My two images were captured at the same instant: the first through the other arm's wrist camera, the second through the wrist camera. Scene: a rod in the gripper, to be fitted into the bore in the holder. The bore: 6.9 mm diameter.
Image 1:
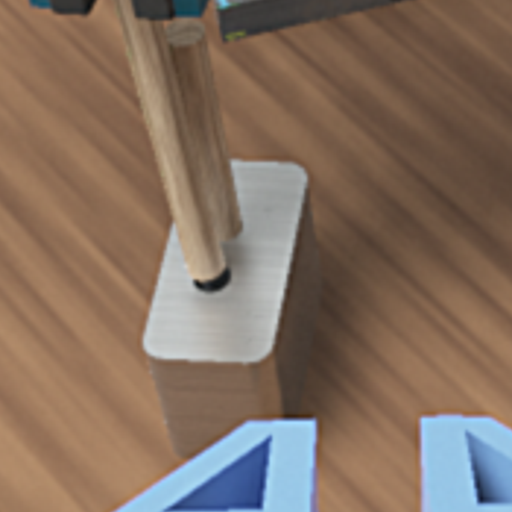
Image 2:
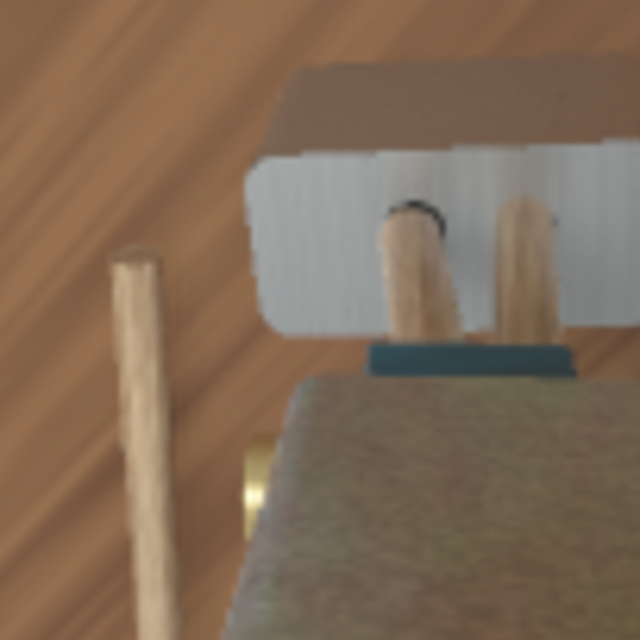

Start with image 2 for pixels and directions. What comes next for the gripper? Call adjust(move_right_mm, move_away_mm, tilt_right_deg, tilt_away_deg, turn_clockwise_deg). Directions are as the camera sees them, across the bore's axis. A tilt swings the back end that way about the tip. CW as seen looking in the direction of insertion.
adjust(0.5, 0.5, -6, 6, 0)
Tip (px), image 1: [206, 267]
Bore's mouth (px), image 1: [212, 277]
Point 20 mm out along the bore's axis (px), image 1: [194, 198]
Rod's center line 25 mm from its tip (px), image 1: [175, 152]
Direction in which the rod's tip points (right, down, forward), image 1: [0.14, 0.69, 0.71]
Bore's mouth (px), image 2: [415, 229]
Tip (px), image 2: [409, 237]
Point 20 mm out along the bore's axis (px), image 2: [404, 317]
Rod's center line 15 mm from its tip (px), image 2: [419, 290]
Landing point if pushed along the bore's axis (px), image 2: [411, 225]
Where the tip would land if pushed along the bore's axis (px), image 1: [208, 279]
